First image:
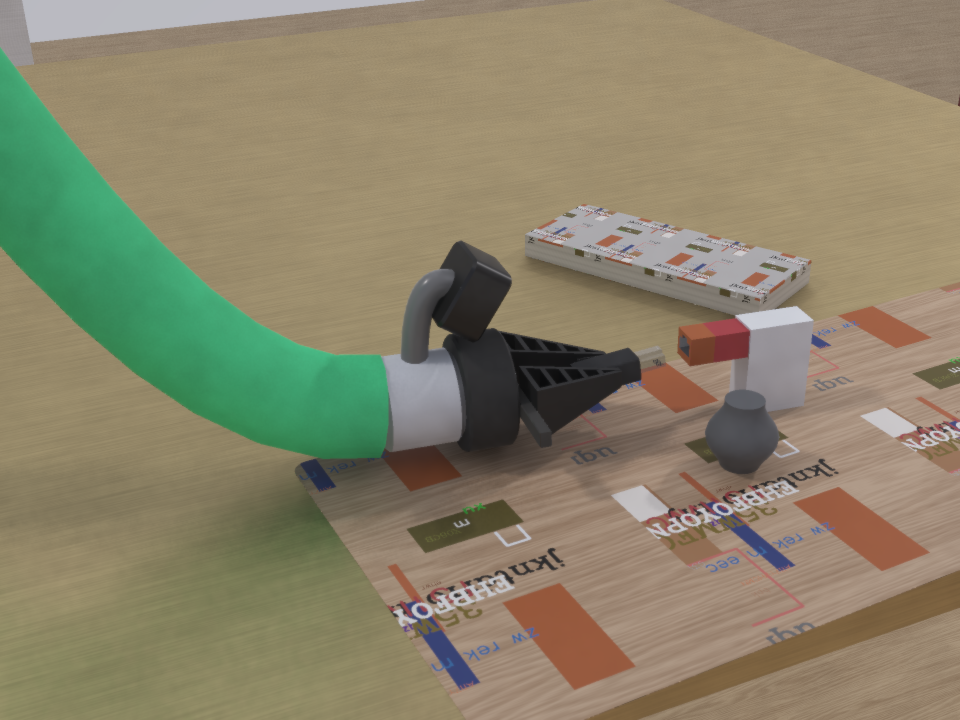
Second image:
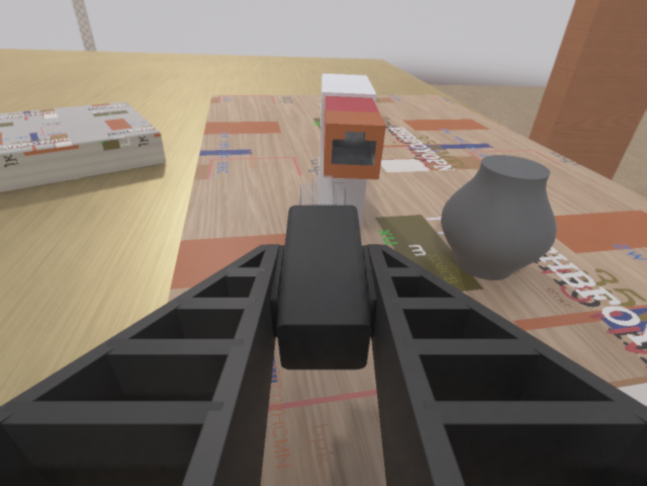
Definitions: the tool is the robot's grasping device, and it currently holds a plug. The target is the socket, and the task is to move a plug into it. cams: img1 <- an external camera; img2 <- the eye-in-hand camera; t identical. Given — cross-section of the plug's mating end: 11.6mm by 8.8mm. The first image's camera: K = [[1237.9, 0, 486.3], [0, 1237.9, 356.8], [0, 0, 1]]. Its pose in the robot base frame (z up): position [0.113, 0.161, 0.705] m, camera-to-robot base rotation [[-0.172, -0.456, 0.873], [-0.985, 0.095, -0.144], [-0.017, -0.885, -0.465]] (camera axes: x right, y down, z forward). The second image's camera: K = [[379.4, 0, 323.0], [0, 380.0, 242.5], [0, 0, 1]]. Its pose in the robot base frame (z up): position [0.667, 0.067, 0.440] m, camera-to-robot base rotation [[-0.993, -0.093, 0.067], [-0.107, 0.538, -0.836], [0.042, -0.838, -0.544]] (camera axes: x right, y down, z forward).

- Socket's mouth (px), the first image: (684, 346)
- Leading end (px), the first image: (661, 356)
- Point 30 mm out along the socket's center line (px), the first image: (631, 354)
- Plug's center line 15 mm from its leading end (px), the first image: (635, 363)
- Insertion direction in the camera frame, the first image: [0.96, -0.14, 0.24]
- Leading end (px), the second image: (322, 193)
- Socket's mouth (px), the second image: (353, 152)
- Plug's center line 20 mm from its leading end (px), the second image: (323, 240)
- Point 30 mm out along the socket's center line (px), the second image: (362, 201)
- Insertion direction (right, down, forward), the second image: [0.00, -0.54, 0.84]
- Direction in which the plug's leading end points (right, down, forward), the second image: [-0.01, -0.65, 0.76]
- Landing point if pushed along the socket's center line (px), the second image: (322, 179)
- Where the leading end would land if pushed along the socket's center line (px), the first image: (677, 353)
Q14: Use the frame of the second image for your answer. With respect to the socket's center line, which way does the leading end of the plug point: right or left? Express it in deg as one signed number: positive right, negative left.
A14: 0
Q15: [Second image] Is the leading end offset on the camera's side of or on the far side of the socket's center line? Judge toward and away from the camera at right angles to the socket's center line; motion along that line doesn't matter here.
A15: Far side
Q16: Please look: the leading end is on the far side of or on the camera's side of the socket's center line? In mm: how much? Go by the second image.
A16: Far side, 7.1 mm
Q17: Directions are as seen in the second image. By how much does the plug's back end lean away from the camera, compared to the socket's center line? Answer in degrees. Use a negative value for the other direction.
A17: 8
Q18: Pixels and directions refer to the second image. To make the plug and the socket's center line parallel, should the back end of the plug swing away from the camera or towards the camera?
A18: Towards
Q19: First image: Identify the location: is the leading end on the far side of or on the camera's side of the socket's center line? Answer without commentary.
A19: Far side
